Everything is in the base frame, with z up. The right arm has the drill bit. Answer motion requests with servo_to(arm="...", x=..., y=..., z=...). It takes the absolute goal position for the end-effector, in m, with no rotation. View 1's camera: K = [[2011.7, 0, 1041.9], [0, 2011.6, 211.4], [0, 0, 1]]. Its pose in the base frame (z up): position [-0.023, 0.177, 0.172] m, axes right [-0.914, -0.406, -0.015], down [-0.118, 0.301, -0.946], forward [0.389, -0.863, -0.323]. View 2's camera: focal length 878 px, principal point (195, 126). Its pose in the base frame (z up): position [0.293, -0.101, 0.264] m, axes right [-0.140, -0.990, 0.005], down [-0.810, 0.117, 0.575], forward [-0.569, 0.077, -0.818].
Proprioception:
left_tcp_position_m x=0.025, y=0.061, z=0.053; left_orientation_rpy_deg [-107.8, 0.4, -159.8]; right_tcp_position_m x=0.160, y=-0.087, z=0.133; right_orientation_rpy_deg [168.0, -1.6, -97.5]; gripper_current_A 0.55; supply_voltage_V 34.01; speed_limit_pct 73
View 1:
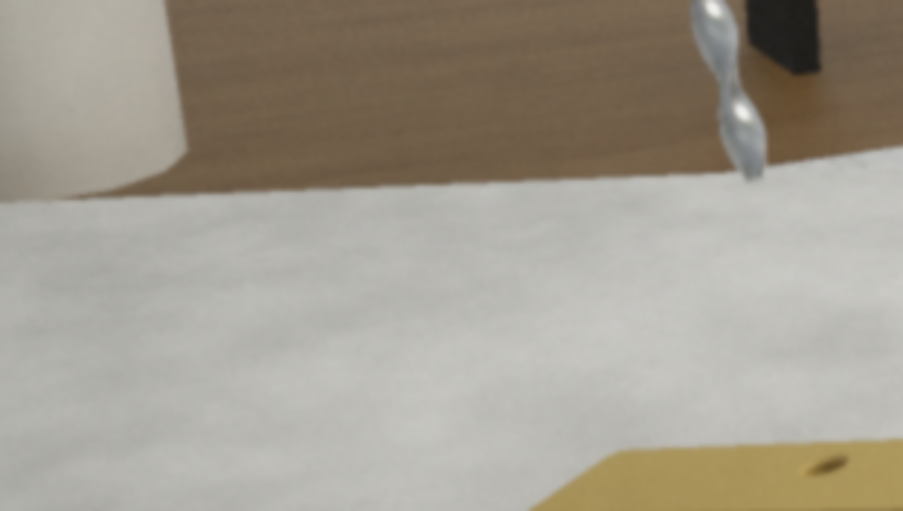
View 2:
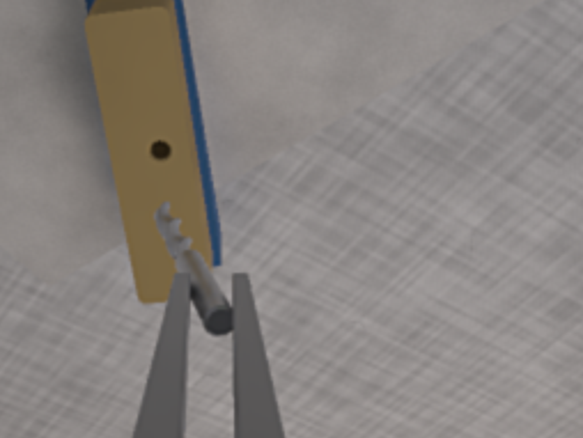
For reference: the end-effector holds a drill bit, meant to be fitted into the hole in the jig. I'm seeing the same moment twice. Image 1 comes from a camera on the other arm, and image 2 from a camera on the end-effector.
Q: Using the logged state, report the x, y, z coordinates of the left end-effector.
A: x=0.025, y=0.061, z=0.053
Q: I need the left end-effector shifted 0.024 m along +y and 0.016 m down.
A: servo_to(arm="left", x=0.025, y=0.085, z=0.037)
